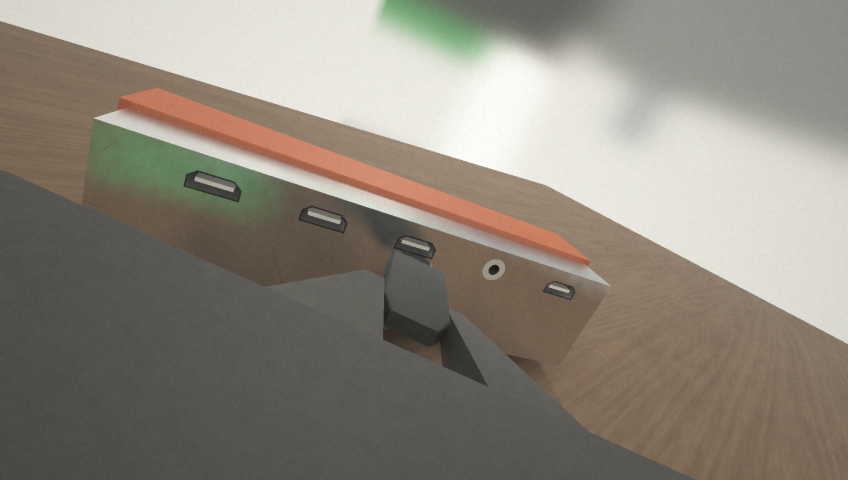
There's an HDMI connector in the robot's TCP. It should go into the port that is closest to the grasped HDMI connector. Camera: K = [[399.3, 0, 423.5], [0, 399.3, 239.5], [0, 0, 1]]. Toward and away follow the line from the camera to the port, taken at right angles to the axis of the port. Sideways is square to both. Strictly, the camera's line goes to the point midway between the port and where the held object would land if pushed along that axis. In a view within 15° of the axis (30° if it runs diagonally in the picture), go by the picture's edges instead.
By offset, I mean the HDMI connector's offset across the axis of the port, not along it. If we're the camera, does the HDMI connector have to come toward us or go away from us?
toward us

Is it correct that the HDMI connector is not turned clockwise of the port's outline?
No

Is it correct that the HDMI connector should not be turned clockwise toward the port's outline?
Yes

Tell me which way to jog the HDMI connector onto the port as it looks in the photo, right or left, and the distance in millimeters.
Right, 2 millimeters

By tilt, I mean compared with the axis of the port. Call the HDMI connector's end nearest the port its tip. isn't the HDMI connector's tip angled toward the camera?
no

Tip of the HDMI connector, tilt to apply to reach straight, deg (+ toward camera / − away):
13.2°

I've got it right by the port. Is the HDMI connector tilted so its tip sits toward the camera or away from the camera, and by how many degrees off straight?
Tip away from the camera, 13.2°

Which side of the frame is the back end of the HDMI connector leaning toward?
Left

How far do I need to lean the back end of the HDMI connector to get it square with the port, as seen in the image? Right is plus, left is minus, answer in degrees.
8.7°
